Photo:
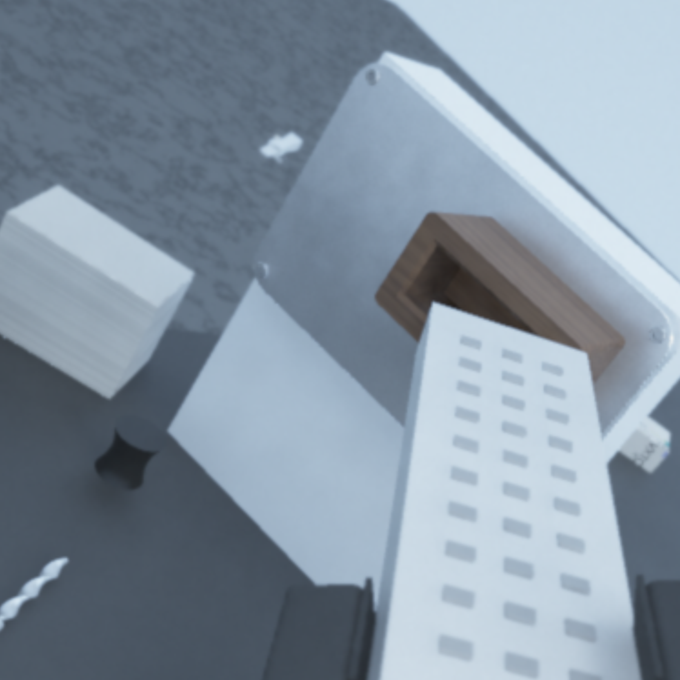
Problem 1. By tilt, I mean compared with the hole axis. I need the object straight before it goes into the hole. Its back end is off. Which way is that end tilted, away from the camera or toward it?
Toward the camera.
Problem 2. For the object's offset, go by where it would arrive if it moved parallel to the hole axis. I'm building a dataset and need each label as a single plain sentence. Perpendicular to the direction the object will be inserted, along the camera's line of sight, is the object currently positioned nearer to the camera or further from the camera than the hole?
It is positioned nearer to the camera.
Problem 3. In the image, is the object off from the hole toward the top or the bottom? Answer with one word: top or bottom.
bottom
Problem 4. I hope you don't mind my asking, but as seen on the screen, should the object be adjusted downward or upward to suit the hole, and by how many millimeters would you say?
Upward, 8.3 mm
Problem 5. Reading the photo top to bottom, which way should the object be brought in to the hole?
Toward the top
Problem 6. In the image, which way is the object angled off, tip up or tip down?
Tip up
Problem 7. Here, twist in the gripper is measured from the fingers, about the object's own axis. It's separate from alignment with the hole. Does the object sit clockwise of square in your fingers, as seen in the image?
Yes
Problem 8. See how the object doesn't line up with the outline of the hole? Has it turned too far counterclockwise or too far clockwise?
counterclockwise
